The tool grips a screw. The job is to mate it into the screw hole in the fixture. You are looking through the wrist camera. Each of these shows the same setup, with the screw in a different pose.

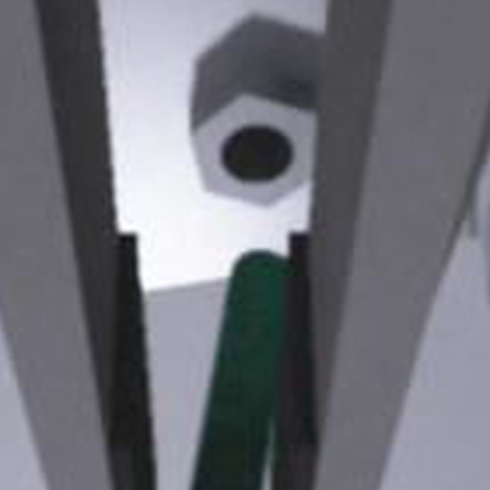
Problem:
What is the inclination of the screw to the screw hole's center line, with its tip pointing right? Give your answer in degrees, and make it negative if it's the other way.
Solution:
+8
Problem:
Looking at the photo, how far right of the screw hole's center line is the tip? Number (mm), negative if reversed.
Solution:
+0.4
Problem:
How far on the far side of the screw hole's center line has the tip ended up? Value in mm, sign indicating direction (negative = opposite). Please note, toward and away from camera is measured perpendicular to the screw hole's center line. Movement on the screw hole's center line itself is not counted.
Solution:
-4.0
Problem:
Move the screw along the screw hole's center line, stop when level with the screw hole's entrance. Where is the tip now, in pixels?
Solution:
(259, 128)

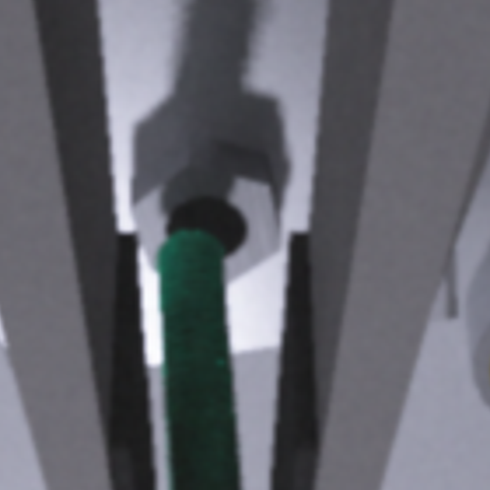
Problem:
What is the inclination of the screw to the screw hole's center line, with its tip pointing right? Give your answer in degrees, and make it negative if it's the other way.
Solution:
-4
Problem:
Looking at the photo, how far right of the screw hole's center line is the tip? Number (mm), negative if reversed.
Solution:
-1.9
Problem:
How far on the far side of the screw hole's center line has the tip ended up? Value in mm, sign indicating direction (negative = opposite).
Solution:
+0.9
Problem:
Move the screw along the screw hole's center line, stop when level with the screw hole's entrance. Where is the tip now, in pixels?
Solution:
(190, 236)

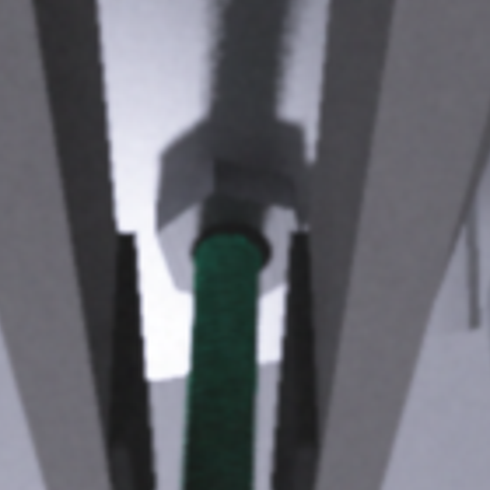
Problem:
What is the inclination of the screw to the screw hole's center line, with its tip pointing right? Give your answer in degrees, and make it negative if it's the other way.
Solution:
+2
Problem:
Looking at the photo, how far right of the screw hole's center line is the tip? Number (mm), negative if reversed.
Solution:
-0.4
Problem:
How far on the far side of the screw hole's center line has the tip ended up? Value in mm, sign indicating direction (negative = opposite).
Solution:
0.0
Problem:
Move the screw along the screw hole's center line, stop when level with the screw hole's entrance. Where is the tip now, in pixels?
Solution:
(227, 253)
